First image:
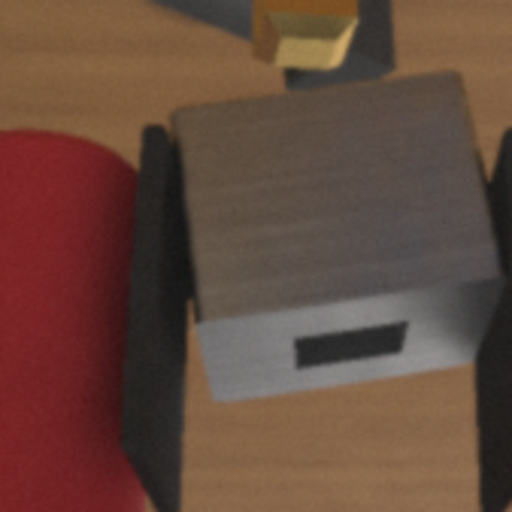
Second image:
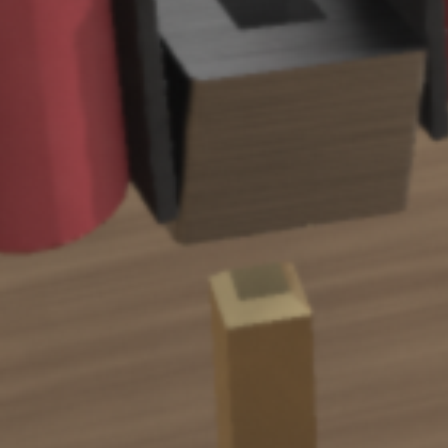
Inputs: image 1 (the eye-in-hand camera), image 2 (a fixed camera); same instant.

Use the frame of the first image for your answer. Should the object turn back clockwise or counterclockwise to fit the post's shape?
clockwise
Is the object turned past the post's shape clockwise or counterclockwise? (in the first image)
counterclockwise
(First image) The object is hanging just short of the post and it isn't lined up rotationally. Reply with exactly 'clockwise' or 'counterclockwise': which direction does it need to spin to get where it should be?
clockwise
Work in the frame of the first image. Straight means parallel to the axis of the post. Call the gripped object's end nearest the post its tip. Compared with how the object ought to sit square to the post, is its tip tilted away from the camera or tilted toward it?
Toward it
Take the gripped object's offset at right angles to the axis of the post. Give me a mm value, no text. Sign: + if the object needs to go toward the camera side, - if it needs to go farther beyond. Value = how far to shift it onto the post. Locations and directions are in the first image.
-2.3
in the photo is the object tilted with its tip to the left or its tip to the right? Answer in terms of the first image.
left
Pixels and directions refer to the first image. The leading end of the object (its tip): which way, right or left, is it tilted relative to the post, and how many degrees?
Left, 7.4°
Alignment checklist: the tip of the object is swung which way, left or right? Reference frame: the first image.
left
